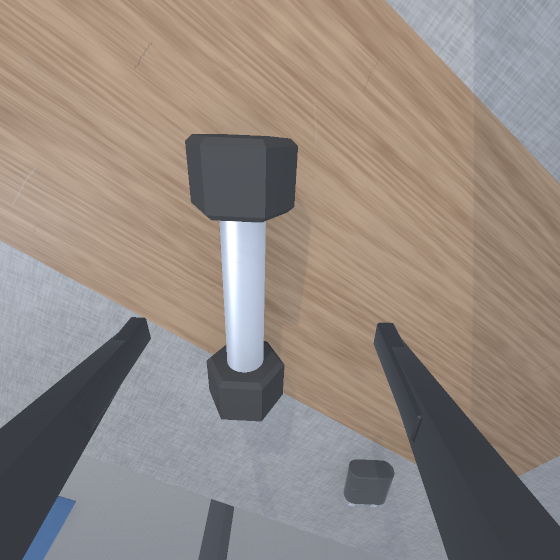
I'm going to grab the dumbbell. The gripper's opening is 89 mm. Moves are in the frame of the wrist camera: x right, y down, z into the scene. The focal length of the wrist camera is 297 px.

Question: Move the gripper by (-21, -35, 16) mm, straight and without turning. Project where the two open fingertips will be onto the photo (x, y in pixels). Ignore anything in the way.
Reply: (119, 243) and (317, 247)

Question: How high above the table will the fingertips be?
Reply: 50 mm

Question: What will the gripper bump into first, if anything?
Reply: Nothing
